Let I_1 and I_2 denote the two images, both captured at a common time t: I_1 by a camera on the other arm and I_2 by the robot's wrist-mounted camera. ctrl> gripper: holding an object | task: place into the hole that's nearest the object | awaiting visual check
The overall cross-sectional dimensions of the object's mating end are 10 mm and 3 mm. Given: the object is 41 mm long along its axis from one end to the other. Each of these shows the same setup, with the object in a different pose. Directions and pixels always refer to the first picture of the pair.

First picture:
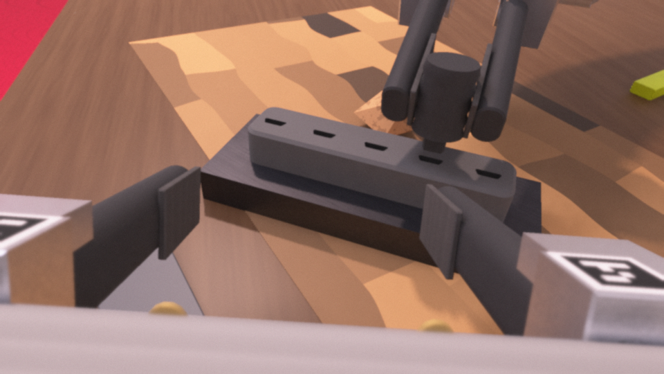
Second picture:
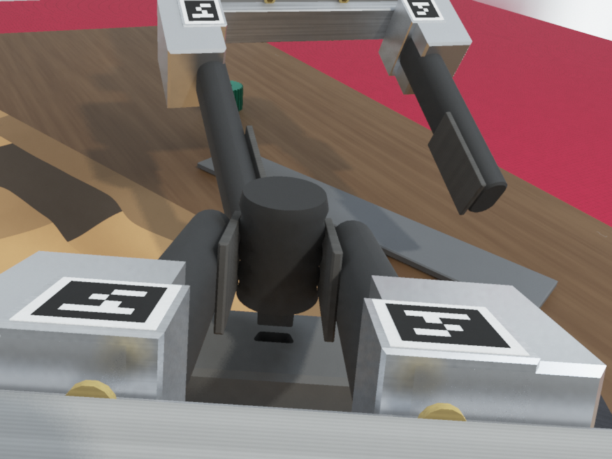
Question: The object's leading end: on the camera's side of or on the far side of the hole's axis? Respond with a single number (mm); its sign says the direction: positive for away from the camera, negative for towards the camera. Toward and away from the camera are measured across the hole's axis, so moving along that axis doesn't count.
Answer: 0

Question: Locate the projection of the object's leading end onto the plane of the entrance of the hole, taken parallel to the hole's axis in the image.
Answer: [430, 160]

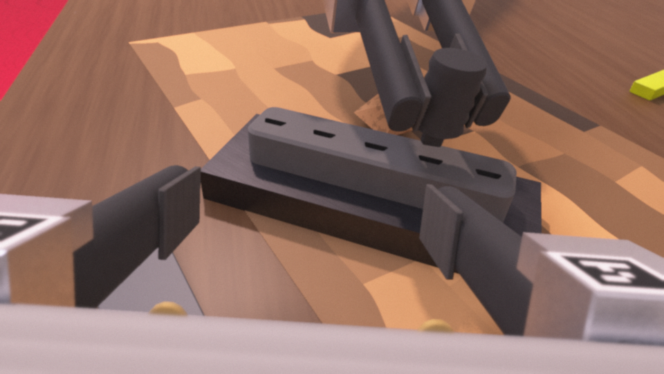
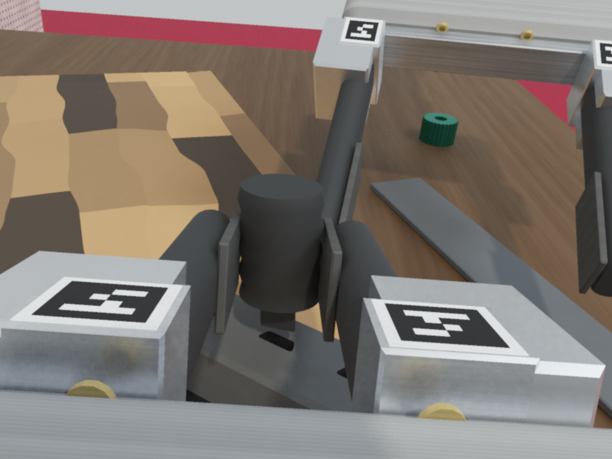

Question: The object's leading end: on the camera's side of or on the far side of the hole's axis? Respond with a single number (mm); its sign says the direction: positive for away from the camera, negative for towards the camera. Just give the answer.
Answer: 2

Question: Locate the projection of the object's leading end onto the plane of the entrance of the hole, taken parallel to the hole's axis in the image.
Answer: [428, 157]

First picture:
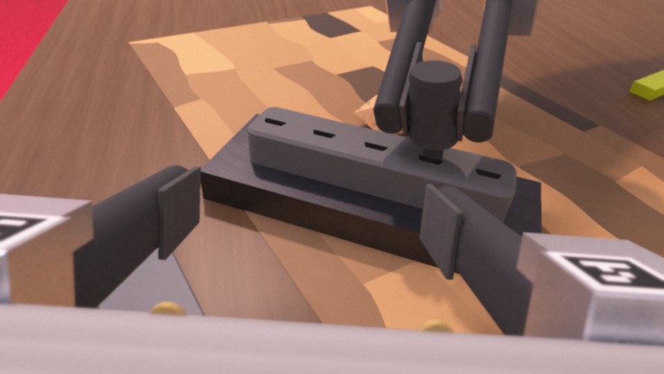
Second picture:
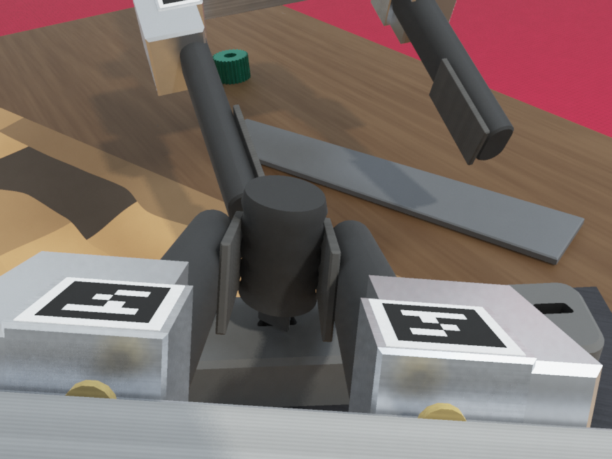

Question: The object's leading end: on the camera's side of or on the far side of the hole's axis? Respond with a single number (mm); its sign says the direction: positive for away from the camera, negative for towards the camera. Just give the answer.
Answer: 2

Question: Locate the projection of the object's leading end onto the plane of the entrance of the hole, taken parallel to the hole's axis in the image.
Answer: [431, 157]
